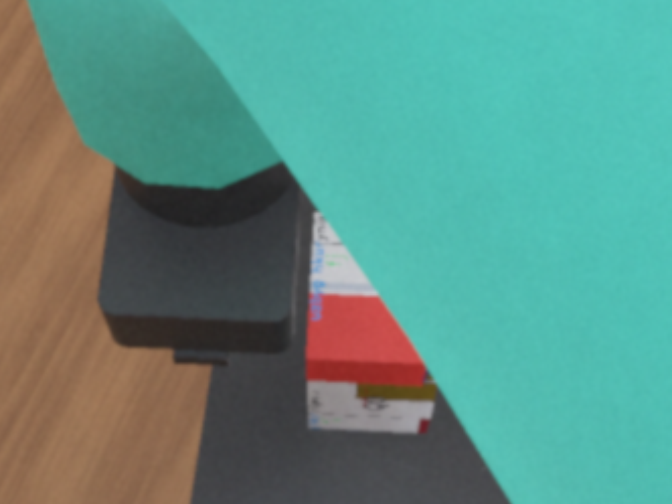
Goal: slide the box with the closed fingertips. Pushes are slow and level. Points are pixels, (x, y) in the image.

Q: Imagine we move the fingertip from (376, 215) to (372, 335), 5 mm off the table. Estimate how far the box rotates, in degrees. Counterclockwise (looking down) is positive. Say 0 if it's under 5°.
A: 0
